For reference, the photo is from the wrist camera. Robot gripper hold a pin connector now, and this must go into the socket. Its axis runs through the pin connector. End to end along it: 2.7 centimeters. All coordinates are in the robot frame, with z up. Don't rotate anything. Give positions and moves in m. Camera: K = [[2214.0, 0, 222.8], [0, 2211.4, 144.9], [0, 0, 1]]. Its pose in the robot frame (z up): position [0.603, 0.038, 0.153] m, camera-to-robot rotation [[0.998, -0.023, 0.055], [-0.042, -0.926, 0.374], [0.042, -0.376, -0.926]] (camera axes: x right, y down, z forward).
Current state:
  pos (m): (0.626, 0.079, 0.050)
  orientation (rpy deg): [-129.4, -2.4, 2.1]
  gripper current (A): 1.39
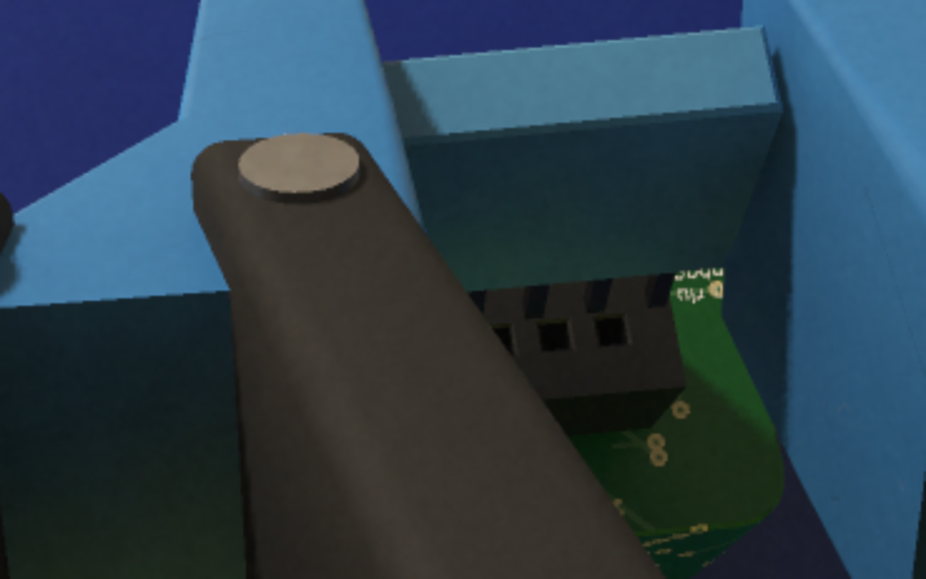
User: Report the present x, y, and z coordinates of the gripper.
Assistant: (0.626, 0.079, 0.050)

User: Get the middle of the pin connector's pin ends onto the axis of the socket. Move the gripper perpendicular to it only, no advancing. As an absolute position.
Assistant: (0.625, 0.079, 0.050)

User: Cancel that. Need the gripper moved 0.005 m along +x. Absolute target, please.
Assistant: (0.631, 0.079, 0.050)
